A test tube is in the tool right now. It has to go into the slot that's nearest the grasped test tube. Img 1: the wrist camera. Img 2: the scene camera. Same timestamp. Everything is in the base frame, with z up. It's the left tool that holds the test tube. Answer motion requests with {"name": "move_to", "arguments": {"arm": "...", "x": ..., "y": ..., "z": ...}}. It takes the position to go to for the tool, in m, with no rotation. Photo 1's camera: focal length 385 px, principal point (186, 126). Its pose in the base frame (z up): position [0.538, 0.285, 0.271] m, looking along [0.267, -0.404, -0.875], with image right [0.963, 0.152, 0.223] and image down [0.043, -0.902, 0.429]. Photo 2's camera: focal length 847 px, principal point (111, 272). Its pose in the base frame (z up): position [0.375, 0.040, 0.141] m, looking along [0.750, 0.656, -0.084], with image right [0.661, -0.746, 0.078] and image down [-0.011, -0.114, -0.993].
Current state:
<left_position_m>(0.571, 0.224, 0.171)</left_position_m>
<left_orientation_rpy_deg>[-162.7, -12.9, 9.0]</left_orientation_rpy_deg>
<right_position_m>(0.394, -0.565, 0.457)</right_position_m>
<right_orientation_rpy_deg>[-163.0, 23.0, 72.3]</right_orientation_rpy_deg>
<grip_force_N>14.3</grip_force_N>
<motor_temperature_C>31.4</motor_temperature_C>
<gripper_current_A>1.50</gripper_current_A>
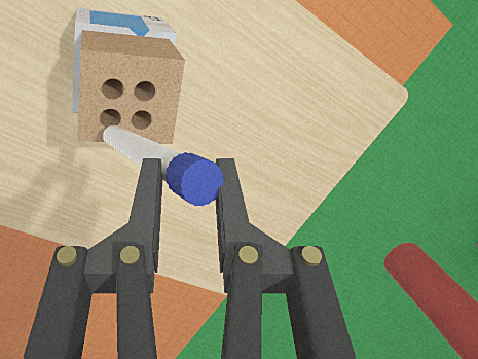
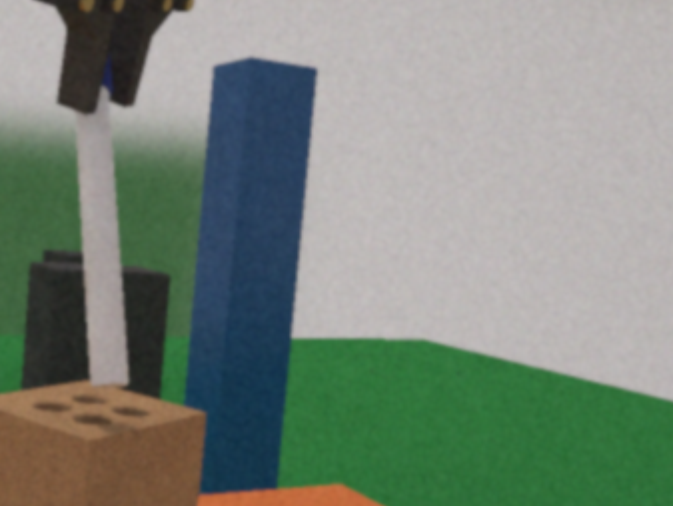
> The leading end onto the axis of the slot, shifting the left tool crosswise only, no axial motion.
{"name": "move_to", "arguments": {"arm": "left", "x": 0.570, "y": 0.228, "z": 0.171}}
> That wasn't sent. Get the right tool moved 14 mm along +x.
{"name": "move_to", "arguments": {"arm": "right", "x": 0.408, "y": -0.565, "z": 0.457}}
